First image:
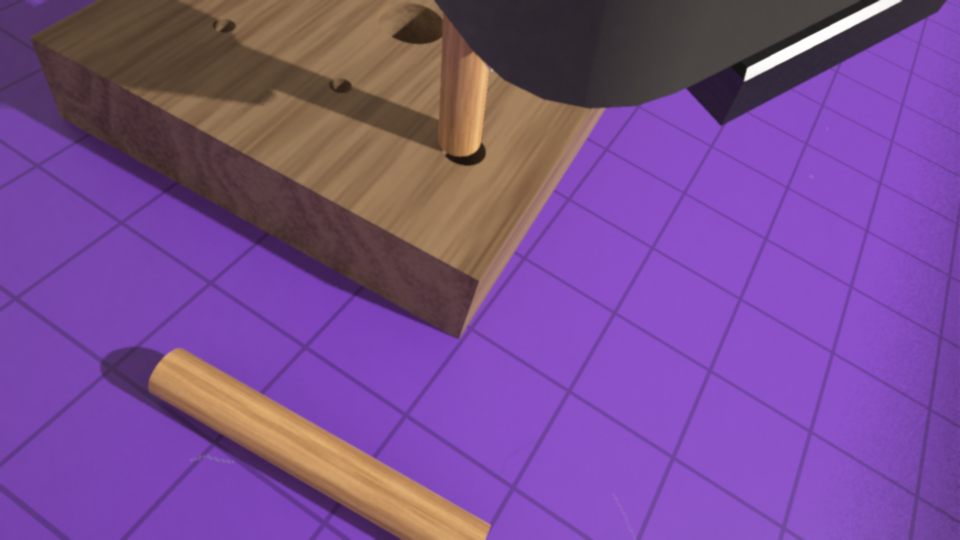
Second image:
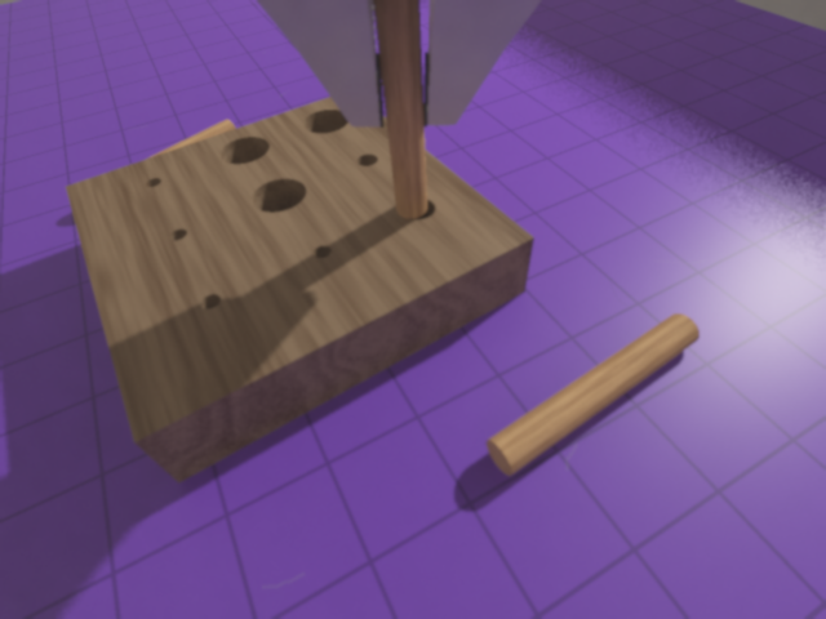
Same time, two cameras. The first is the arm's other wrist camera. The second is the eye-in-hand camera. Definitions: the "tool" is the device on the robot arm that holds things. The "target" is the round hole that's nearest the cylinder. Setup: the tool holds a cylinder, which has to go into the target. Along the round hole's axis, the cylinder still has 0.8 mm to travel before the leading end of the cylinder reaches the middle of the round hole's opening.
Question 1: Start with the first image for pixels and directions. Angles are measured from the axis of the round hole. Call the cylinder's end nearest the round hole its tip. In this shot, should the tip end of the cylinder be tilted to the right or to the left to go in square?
It should be tilted to the left.
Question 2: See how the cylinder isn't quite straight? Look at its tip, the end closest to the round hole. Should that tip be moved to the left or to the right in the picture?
Left
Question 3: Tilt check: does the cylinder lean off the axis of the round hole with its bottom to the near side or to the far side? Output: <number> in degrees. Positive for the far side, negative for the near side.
6
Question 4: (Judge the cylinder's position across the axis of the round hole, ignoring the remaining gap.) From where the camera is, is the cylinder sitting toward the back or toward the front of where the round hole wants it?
back
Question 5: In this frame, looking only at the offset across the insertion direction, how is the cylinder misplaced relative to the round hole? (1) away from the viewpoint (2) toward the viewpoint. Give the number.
1
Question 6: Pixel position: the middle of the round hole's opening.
(463, 149)
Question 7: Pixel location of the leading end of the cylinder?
(459, 140)
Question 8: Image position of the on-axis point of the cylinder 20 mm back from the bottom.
(465, 66)
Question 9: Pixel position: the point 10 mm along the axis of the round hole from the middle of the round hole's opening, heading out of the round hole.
(472, 113)
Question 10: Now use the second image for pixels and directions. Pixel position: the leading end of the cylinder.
(411, 206)
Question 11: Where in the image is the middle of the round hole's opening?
(418, 208)
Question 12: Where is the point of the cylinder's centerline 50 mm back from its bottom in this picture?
(398, 34)
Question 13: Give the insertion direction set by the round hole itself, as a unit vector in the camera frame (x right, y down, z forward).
[0.05, 0.65, 0.76]
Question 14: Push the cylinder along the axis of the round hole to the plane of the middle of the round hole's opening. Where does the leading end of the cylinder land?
(411, 209)
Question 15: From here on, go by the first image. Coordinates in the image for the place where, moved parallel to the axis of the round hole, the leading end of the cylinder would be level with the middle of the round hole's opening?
(458, 142)
